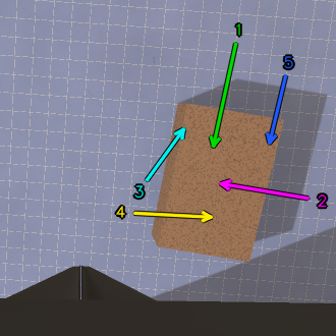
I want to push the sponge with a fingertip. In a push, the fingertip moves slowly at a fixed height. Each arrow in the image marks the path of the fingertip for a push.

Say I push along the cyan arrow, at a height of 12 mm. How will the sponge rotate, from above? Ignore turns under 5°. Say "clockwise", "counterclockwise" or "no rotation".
clockwise
